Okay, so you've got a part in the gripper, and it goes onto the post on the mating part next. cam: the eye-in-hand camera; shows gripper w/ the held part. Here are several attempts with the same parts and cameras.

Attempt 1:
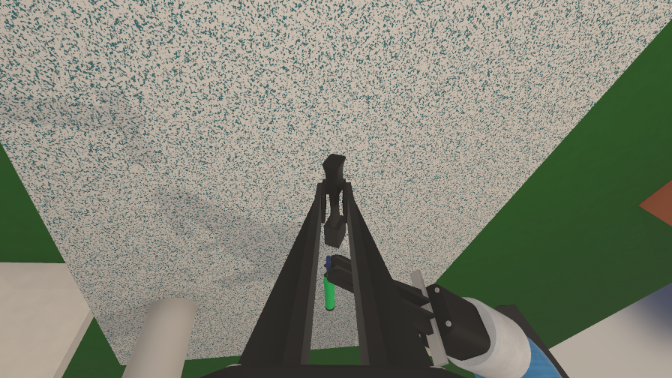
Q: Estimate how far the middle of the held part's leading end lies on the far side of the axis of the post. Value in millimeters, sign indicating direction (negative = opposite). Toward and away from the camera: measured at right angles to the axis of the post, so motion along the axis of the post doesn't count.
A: -3.2
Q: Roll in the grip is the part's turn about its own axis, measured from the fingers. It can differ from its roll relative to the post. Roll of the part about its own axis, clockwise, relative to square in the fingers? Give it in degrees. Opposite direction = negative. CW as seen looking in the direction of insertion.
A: 22
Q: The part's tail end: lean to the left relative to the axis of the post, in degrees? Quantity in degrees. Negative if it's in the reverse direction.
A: 0
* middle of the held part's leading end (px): (335, 239)

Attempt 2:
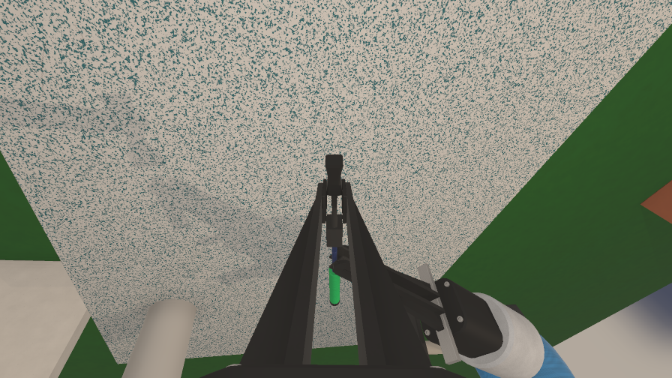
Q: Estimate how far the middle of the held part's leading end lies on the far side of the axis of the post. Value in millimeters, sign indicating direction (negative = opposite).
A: 0.0
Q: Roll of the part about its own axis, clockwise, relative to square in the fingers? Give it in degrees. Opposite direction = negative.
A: 0
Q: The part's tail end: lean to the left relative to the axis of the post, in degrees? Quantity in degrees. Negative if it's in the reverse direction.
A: 0
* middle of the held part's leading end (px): (334, 239)
